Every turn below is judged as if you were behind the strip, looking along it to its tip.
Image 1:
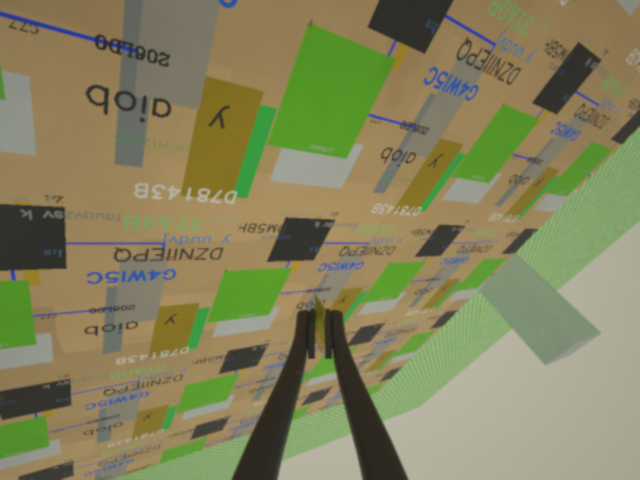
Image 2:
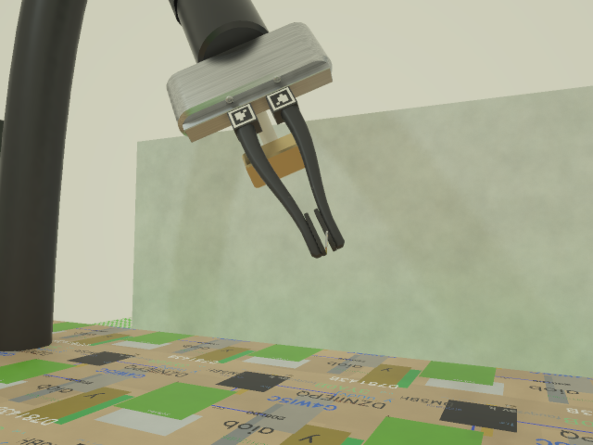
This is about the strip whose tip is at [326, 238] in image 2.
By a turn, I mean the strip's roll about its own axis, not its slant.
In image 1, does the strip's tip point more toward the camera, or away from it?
Away

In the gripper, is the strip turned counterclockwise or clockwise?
Counterclockwise

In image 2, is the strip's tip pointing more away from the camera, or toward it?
Toward
